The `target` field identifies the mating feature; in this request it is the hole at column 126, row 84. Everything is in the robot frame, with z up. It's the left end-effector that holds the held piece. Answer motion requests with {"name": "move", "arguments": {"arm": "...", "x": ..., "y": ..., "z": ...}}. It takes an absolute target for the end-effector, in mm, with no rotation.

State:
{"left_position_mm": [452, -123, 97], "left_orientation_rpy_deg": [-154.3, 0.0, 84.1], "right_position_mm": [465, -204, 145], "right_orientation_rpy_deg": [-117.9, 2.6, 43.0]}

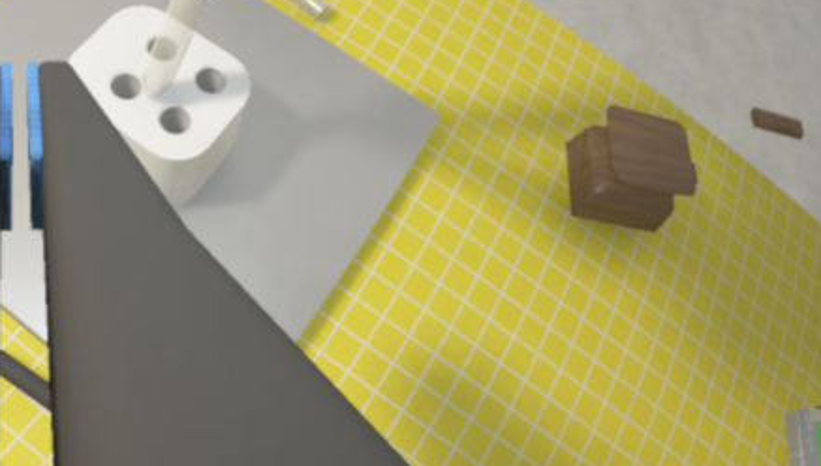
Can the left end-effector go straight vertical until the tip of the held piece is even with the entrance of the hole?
{"name": "move", "arguments": {"arm": "left", "x": 452, "y": -123, "z": 96}}
